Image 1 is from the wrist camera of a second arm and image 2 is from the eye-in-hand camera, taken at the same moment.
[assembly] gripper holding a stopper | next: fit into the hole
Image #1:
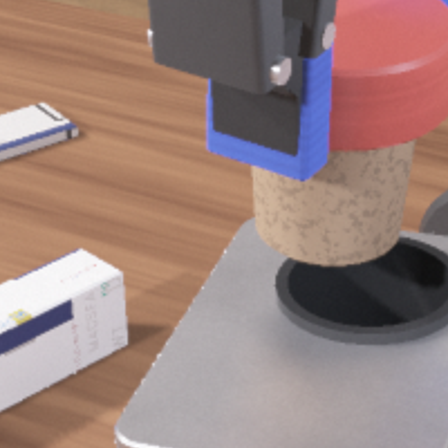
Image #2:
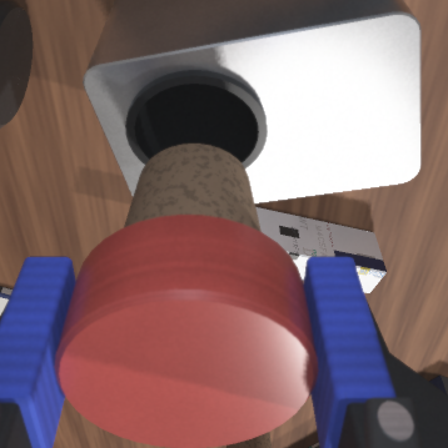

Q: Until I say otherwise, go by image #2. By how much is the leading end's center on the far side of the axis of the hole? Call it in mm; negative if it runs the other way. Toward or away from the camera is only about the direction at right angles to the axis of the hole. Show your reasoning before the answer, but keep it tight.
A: Image #2: leading end at (194, 188), hole at (196, 133)
Image #1: leading end at (327, 224), hole at (370, 281)
Let g be the gap along the axis, d the offset away from image #2's camera, and s the offset to the right in image #2
s ≈ 0.2 mm
In image #2 it looks 13.4 mm out along the axis: 0.68 g + 0.73 d = 13.4
In image #1 it looks -8.0 mm across the axis (right is positive): -0.86 d - 0.5 s = -8.0
Solving: g = 9.8 mm, d = 9.2 mm
Final answer: 9.2
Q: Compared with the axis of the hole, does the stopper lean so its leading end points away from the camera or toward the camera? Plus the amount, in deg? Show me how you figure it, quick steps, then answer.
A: Leading end at (194, 188)
30 mm back along its center line: (189, 300)
If it were straight, that would be at (187, 308)
The difference has a component of 7.7 px toward the camera
At about 2.91 px/mm, that's 7.7 / 2.91 = 2.6 mm
Its tail end leans asin(2.6 / 30) = 5° that way, so its leading end points away from the camera
Final answer: 5 degrees away
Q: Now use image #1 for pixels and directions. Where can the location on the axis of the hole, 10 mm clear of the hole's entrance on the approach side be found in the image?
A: (369, 235)
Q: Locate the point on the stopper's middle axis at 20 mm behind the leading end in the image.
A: (332, 133)
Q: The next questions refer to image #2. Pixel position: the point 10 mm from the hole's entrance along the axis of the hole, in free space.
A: (194, 162)
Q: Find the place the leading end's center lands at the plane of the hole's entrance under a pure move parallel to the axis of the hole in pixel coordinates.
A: (196, 158)
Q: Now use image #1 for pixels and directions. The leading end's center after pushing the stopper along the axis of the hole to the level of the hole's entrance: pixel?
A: (328, 269)
